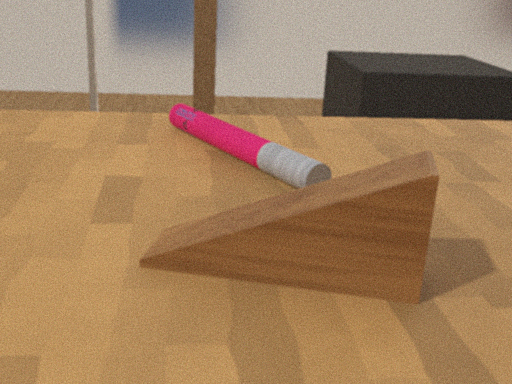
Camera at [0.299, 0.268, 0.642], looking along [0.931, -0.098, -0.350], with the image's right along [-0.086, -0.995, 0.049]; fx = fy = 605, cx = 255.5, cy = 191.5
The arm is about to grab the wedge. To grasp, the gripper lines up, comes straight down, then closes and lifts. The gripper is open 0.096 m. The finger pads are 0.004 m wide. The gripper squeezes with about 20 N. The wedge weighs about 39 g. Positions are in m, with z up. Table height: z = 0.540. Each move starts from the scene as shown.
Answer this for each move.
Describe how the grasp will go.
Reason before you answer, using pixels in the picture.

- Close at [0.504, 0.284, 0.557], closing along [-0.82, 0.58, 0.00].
Open fingertips: [48, 259] and [224, 176]
Their height above the table: 0.017 m
Way in: clear.
Between the pads: nothing. They close 0.011 m short of it.
Answer: The fingers miss it, and close on air.

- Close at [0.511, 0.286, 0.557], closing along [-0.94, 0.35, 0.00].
Open fingertips: [78, 258] and [193, 166]
Their height above the table: 0.017 m
Way in: clear.
Between the pads: nothing. They close 0.033 m to the side of it.
Answer: The fingers miss it, and close on air.

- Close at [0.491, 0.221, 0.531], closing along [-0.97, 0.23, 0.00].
Open fingertips: [315, 373] and [327, 238]
Their height above the table: -0.009 m
Way in: a finger hits the table at [311, 350].
Answer: A finger hits the table on the way in.
